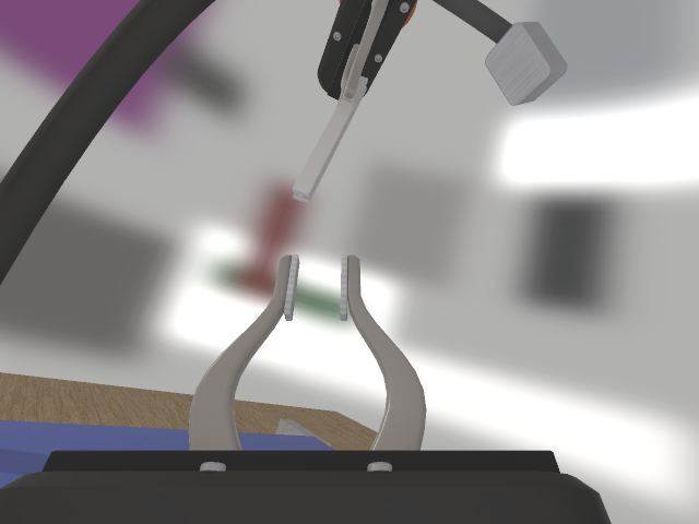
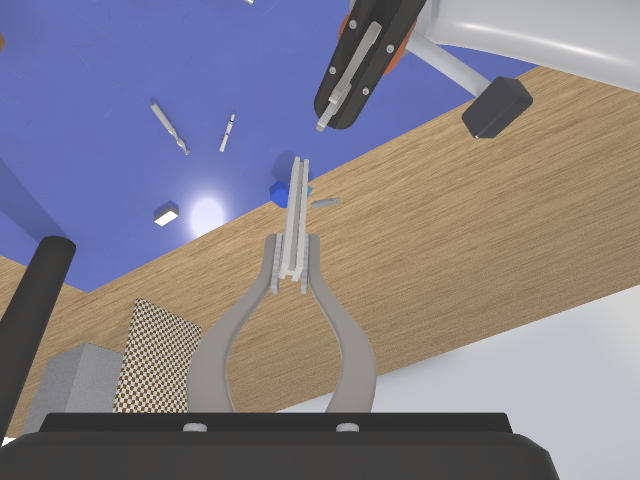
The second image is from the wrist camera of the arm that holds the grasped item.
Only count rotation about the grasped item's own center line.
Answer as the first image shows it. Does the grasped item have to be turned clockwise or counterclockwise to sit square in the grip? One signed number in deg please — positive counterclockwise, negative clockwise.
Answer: -17
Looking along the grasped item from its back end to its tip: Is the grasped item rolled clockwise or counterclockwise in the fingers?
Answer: Clockwise
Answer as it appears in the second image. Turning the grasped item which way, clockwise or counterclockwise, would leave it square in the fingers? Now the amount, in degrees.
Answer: Counterclockwise, 17°
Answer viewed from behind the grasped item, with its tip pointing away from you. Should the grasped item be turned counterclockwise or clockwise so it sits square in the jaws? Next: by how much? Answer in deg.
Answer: Counterclockwise, 17°
